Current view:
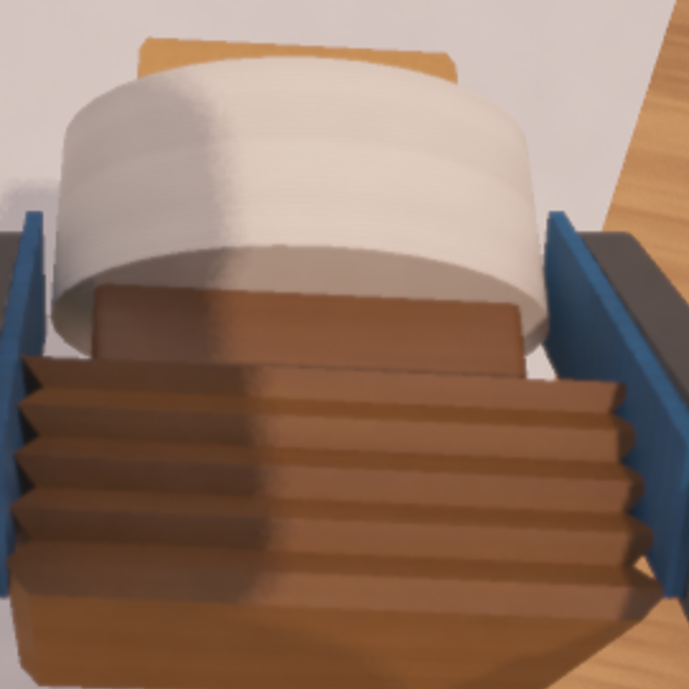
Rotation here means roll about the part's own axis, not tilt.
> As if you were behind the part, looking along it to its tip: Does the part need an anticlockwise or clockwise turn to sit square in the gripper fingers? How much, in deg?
2.8° anticlockwise
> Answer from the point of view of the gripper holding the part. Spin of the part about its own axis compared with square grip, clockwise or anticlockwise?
clockwise
